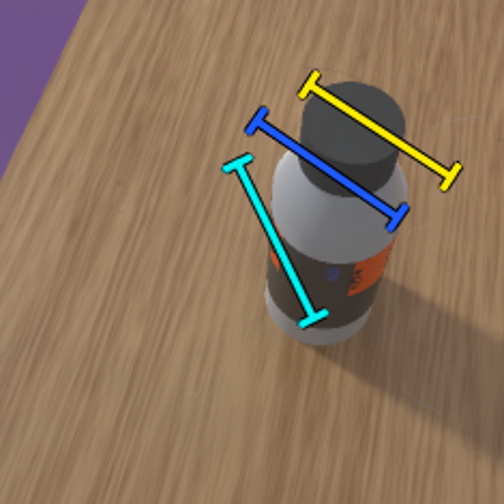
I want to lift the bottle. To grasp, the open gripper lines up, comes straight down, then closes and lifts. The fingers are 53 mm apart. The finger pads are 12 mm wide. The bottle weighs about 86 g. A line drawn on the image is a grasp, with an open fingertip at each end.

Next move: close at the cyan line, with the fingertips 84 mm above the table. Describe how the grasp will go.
The fingers miss it, and close on air.
